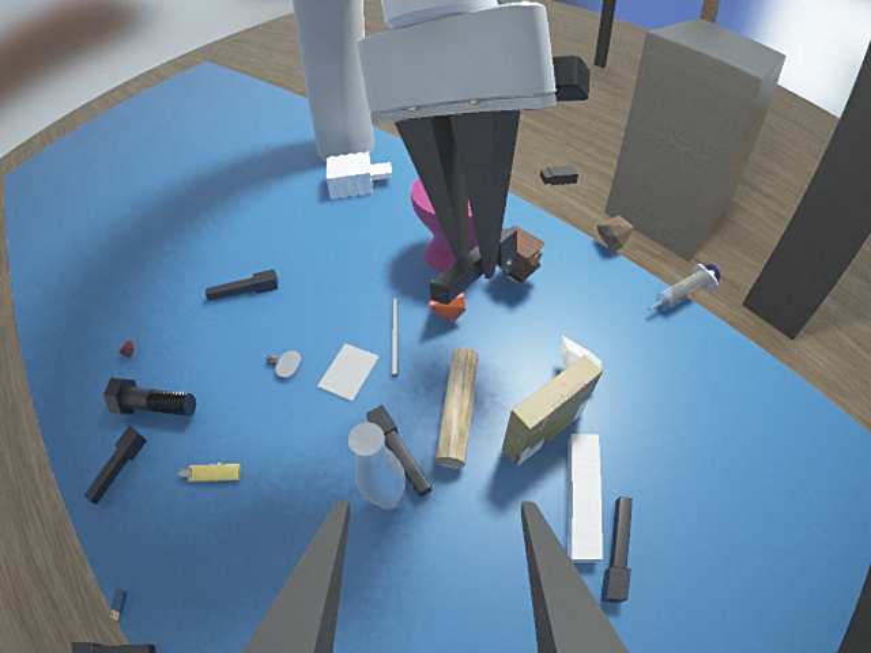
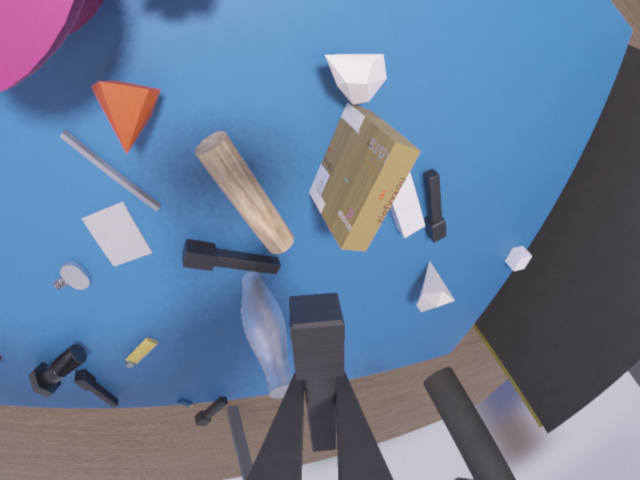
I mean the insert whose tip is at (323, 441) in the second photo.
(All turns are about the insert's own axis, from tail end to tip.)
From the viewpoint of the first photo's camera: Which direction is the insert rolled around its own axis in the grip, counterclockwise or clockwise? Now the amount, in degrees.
Clockwise, 5 degrees
